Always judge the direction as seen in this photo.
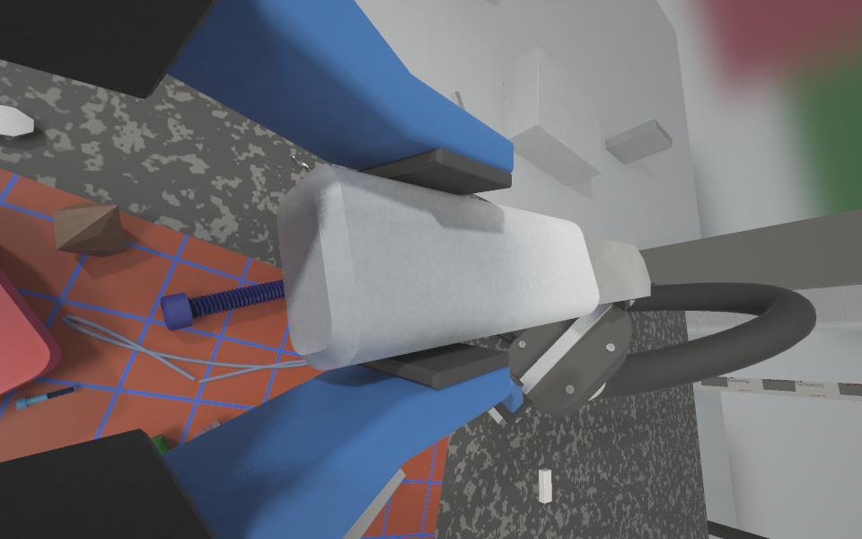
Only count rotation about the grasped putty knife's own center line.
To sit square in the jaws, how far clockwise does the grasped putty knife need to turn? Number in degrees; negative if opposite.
16
